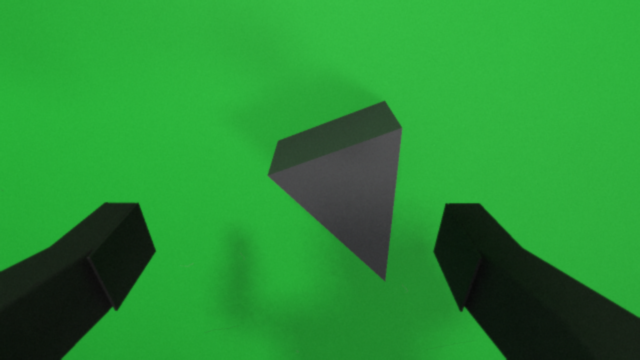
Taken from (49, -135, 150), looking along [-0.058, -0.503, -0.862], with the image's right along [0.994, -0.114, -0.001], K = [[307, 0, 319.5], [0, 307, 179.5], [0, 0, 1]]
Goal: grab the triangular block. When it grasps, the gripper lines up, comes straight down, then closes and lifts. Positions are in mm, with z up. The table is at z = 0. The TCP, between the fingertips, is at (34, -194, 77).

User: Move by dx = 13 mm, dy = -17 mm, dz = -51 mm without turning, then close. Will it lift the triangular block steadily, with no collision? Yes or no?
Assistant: Yes

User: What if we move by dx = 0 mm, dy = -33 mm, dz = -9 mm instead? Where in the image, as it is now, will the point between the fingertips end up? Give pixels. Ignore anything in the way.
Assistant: (308, 278)

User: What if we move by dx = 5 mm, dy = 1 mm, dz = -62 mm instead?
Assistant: (313, 143)
